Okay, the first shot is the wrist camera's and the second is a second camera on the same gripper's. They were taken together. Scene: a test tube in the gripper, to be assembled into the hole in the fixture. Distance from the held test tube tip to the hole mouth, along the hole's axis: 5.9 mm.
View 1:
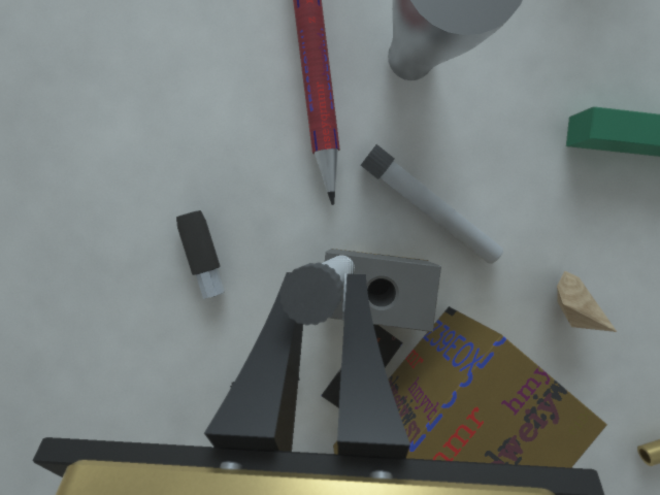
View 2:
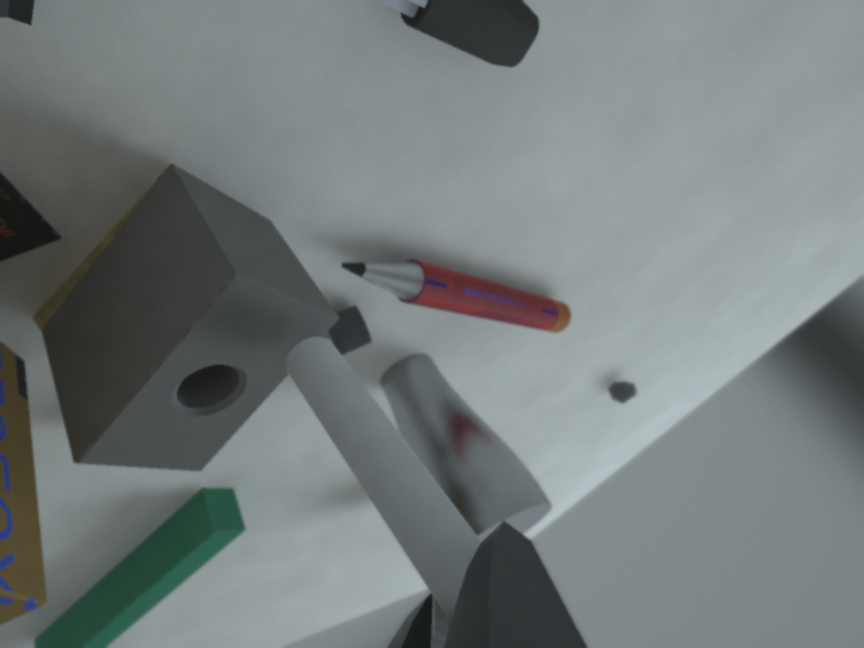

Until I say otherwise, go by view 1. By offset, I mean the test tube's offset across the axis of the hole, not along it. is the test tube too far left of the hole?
yes
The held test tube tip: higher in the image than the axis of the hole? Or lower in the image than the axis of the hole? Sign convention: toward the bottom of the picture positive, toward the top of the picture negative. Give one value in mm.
-13.0
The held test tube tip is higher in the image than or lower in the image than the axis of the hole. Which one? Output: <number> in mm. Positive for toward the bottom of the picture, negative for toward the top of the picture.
-13.0
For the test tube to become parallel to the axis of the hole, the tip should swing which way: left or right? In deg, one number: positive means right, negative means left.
-2.7
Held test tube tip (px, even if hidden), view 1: (341, 267)
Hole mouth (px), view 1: (381, 293)
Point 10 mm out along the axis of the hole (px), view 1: (382, 295)
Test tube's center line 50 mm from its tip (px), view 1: (330, 277)
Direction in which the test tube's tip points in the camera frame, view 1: [0.11, -0.02, 0.99]
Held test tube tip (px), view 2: (308, 355)
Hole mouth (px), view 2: (210, 391)
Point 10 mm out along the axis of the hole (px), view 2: (225, 422)
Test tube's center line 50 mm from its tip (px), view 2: (425, 522)
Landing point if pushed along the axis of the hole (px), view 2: (298, 339)
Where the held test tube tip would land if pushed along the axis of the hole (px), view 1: (342, 266)
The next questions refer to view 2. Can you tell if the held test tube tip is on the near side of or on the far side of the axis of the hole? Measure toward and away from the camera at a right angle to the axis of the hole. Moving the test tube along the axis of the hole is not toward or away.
Near side
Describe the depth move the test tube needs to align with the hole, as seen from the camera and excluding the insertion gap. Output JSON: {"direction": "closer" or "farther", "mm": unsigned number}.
{"direction": "farther", "mm": 2.6}
